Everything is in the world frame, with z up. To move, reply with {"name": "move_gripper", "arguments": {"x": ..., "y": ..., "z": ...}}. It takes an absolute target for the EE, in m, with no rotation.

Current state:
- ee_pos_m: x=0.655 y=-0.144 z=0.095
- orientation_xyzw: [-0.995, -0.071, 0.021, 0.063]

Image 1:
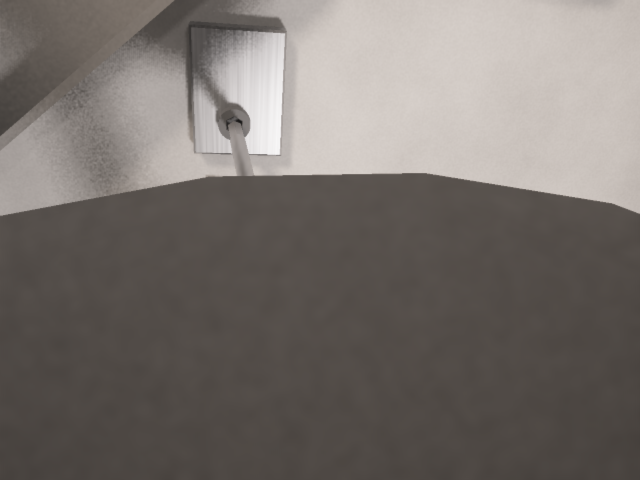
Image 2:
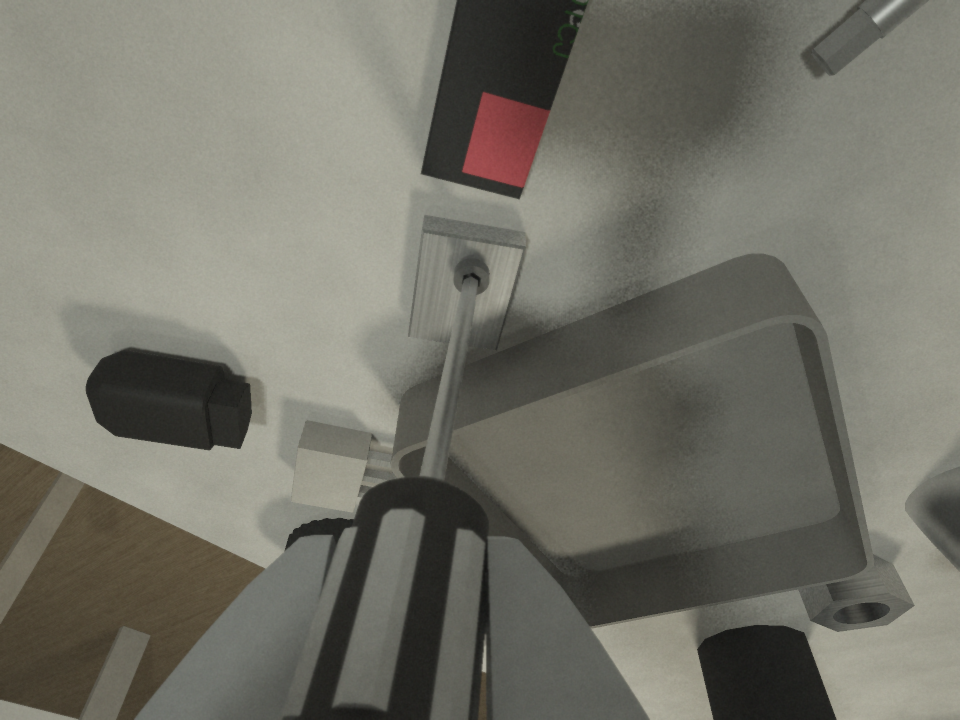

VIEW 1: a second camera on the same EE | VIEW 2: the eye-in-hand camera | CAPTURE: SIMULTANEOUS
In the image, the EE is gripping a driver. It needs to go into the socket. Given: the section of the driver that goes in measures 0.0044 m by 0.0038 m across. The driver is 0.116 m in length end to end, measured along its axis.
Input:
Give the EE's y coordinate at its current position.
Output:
-0.144 m
